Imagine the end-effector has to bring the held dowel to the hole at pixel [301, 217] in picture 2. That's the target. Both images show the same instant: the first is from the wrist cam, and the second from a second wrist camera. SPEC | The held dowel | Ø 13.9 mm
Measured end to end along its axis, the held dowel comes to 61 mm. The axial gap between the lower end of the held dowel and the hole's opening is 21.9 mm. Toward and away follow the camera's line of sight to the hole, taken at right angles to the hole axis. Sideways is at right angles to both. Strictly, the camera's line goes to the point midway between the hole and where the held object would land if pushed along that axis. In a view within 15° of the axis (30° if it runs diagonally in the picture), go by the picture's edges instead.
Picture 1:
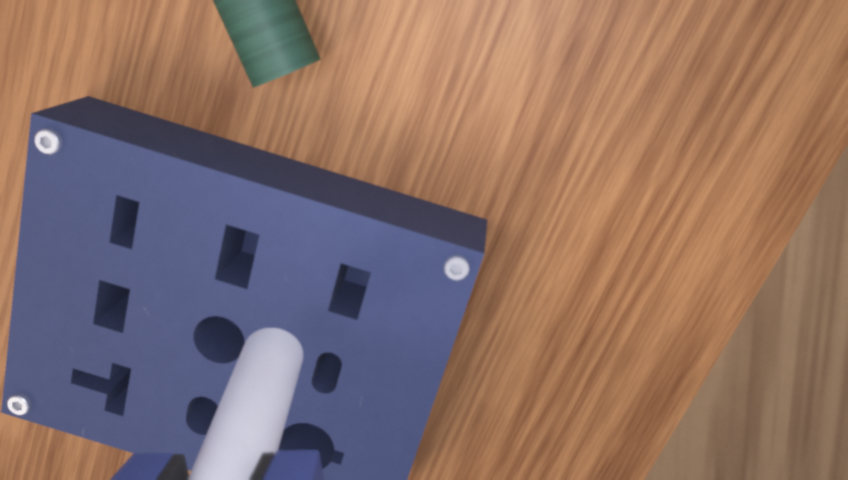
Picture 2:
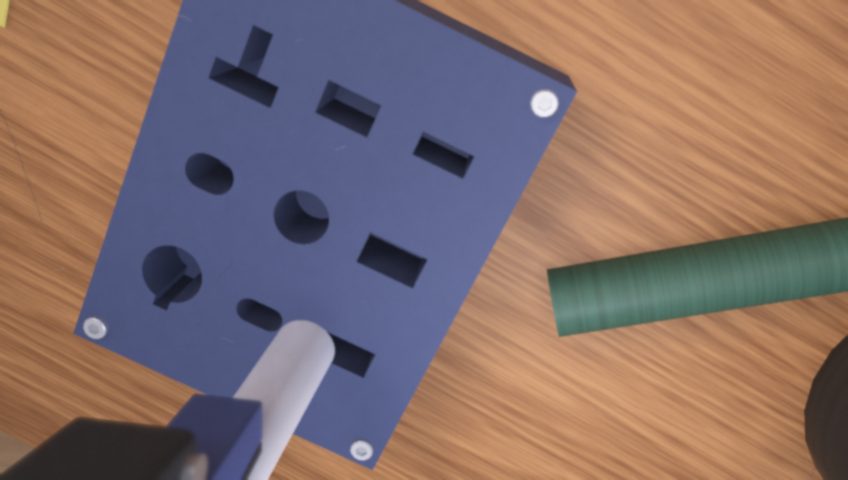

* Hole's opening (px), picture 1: (219, 340)
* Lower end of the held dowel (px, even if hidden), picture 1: (274, 350)
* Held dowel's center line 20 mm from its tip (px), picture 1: (257, 400)
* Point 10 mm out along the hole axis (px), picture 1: (205, 357)
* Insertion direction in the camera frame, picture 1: [0.10, -0.34, 0.94]
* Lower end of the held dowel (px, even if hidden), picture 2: (307, 343)
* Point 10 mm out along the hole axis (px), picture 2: (290, 230)
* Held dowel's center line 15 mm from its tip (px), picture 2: (284, 380)
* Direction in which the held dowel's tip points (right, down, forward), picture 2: [0.18, -0.41, 0.89]
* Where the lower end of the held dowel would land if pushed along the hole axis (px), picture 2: (328, 304)
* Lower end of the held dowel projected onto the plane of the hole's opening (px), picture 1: (298, 311)
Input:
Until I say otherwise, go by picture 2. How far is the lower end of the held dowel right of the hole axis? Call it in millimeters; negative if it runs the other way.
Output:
6
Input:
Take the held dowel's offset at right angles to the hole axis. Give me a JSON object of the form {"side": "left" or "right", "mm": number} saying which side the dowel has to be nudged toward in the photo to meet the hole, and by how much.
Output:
{"side": "left", "mm": 6}
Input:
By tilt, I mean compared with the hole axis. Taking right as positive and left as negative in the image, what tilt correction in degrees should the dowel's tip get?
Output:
-5°
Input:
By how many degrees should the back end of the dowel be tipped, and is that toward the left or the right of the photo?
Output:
5°, toward the right.
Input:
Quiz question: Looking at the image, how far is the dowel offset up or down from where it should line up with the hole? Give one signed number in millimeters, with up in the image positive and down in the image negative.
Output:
-24 mm
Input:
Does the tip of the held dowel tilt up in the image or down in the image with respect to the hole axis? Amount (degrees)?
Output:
5 degrees up
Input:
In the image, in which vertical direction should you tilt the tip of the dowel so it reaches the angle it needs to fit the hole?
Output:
Down
